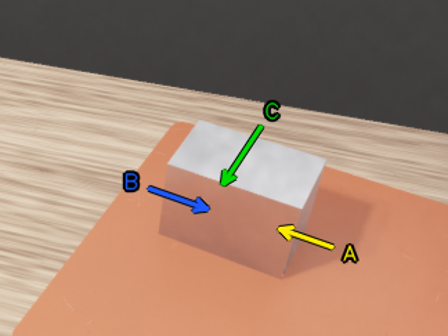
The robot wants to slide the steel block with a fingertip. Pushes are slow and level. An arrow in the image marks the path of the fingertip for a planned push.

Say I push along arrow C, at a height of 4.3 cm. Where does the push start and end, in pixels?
From (260, 127) to (223, 183)

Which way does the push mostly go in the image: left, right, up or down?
down

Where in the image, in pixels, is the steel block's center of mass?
(239, 197)

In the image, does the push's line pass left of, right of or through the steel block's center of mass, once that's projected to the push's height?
Left of it

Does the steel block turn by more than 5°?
Yes
